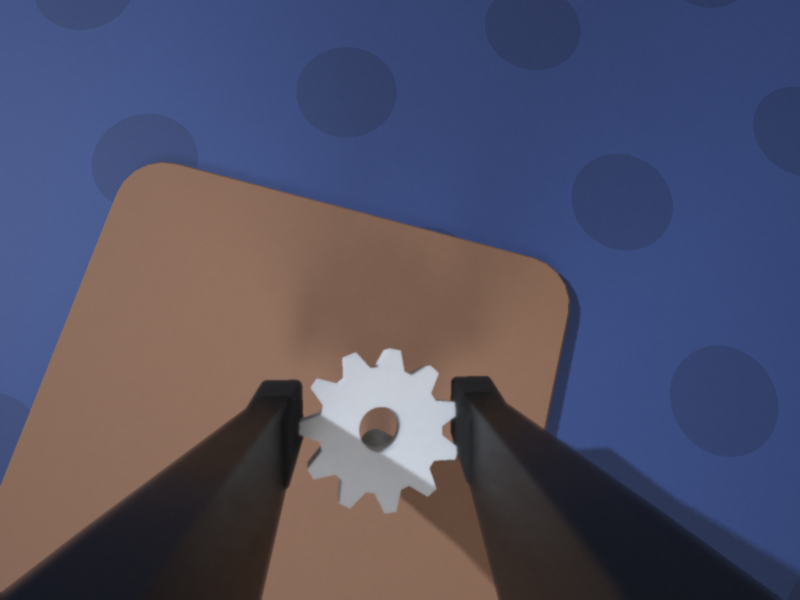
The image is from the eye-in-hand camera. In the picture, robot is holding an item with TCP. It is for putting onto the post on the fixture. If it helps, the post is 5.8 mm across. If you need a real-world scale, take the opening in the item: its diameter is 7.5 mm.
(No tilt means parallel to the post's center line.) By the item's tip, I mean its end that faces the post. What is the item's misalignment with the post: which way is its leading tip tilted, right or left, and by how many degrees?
Left, 7 degrees

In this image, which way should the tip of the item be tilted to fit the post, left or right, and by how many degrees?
Right, 7 degrees

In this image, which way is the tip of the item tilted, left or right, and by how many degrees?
Left, 7 degrees

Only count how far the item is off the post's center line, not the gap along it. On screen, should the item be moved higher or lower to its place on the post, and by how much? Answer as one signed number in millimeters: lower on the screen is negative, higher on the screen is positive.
-3.5 mm

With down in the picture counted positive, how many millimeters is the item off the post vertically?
-3.5 mm

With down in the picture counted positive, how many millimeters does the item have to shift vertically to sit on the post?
3.5 mm

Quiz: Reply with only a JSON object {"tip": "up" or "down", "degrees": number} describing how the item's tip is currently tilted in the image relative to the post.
{"tip": "up", "degrees": 6}
